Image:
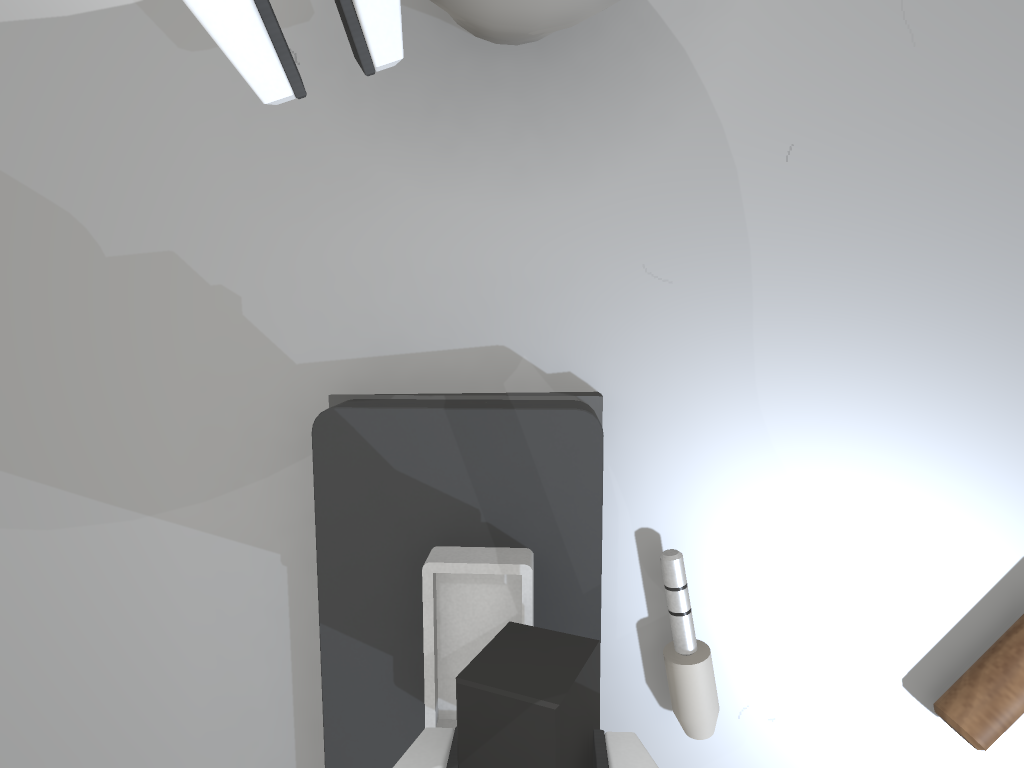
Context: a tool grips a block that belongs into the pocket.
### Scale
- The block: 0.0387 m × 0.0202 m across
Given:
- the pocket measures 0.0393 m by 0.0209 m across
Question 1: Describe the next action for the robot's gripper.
Swing the block's rear end 21.5 degrees to the right, pivoting on its leading end. Shift the block 18.5 mm to the left and 4.0 mm nearer to the camera. Then slide it straight in.

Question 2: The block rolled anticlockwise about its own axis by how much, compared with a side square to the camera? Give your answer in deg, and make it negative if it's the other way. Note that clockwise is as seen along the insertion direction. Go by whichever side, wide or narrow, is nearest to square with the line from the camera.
28.3

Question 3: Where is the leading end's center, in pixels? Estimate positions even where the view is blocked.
(554,715)

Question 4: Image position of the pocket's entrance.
(477,653)

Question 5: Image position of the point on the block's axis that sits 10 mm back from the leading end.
(536,745)

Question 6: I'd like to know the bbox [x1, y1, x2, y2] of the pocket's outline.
[432, 572, 521, 732]

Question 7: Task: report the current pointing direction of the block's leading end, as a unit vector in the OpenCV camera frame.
[0.42, -0.09, 0.90]

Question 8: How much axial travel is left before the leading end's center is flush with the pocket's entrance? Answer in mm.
13.5 mm

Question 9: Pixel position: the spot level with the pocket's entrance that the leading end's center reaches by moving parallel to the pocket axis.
(554,678)

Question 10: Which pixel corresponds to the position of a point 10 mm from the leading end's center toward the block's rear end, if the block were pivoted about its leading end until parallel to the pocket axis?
(555,748)

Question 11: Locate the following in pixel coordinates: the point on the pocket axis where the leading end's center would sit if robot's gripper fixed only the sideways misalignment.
(470,688)
